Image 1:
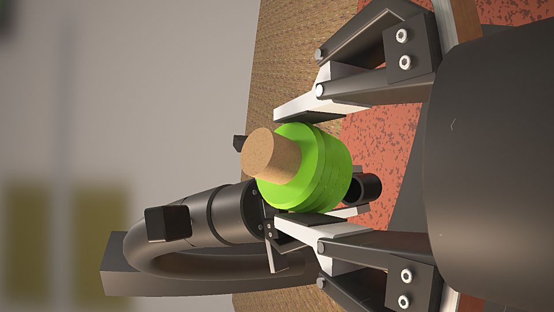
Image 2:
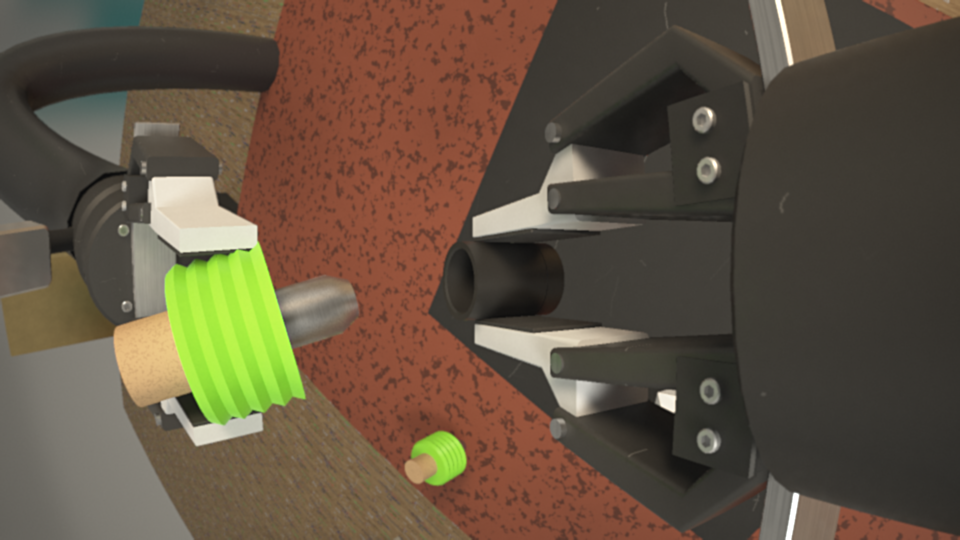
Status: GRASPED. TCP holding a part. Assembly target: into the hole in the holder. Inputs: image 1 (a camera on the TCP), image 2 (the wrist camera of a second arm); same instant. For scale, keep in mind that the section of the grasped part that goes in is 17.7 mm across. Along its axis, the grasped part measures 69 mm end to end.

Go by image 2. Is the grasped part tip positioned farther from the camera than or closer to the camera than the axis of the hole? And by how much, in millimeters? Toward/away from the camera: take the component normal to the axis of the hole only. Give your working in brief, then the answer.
Image 2: tip at (352,298), hole at (458,281)
Image 1: tip at (339,182), hole at (349,190)
Let g be the gap along the axis, d the offset away from image 2's camera, and s the offset downward in image 2
s ≈ 4.3 mm
In image 2 it looks 31.6 mm out along the axis: 0.9 g + 0.44 d - 0.01 s = 31.6
In image 1 it looks 6.0 mm out along the axis: 0.53 g - 0.84 d + 0.08 s = 6.0
Solving: g = 29.4 mm, d = 11.8 mm
So: Farther, 11.8 mm
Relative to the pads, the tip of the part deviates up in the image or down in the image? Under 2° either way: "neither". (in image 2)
Up
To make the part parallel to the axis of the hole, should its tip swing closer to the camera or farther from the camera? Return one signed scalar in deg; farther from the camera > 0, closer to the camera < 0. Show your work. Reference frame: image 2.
If it were straight, the part would be seen about 76° from end-on
It's seen about 79° from end-on
Its tail end leans 79 - 76 = 3° farther from the camera, so its tip points closer to the camera
So: 3
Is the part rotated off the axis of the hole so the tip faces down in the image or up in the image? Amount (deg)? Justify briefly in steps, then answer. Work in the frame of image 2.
Tip at (352,298)
50 mm back along its center line: (190,348)
If it were straight, that would be at (181,302)
The difference has a component of 46.3 px down in the image
At about 3.62 px/mm, that's 46.3 / 3.62 = 12.8 mm
Its tail end leans asin(12.8 / 50) = 15° that way, so its tip points up in the image
So: Up, 15°
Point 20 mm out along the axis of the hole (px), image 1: (334,192)
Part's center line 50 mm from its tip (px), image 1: (284,162)
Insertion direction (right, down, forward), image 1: [0.72, 0.02, 0.70]
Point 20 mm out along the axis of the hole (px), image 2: (394,282)
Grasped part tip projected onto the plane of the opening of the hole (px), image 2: (442,295)
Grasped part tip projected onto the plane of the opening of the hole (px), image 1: (362,180)
